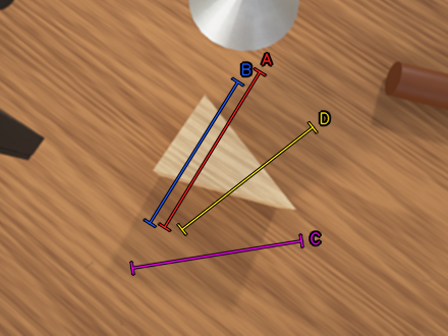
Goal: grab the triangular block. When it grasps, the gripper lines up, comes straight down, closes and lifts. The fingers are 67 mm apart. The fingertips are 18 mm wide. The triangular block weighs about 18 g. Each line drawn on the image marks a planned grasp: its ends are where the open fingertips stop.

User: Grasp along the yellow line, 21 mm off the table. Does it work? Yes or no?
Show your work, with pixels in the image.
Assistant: Open fingertips: (182, 229) and (312, 127)
Way in: clear.
The fingers overlap it by 14 mm from their tips.
Width at the pads: 19 mm
Once gripped, the pads press on it about 20° from head-on.
Weight: about 18 g
Center of mass: (214, 161), 13 mm horizontally from the middle of where it's gripped
The pads can hold that.
Answer: Yes
